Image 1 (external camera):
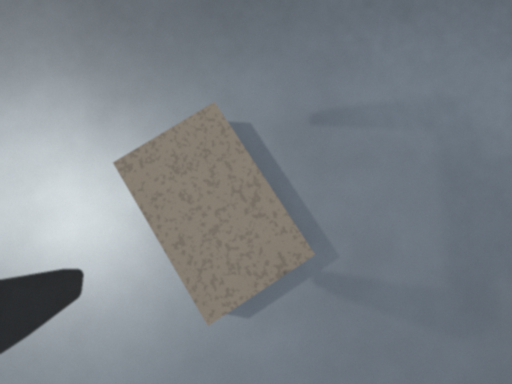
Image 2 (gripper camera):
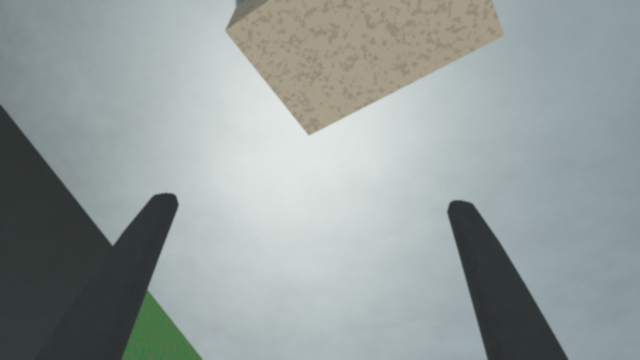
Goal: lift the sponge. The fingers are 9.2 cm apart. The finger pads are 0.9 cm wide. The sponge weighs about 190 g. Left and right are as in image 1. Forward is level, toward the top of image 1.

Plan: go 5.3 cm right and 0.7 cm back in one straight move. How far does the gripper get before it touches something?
All the way
